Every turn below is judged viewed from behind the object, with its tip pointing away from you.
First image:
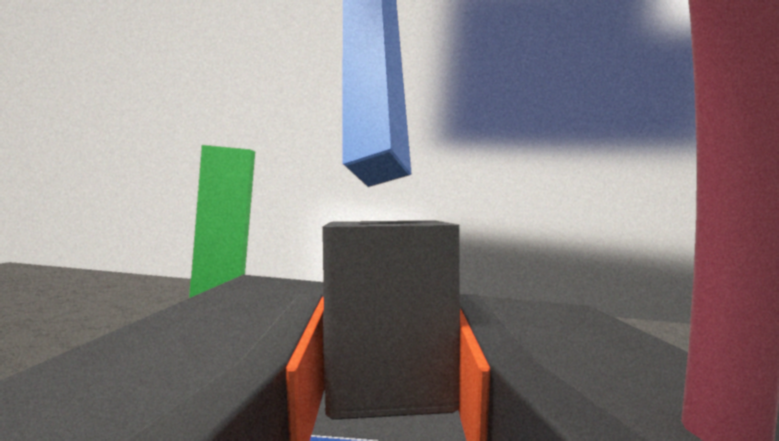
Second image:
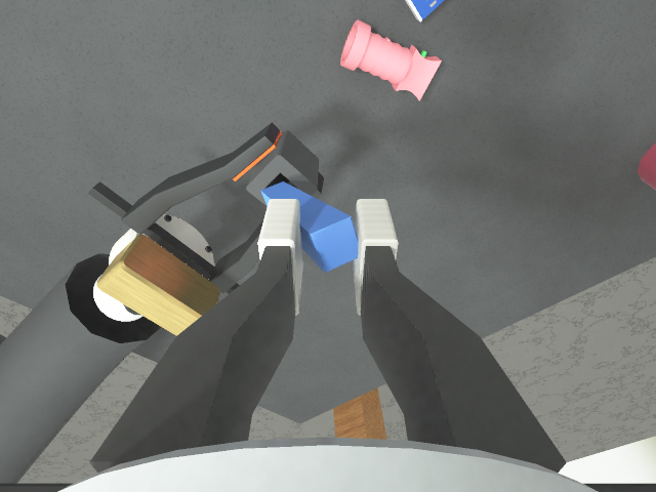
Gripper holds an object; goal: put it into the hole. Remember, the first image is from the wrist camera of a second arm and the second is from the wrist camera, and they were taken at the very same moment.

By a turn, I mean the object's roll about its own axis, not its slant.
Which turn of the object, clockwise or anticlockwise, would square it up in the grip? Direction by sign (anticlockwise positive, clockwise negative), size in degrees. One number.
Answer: -19
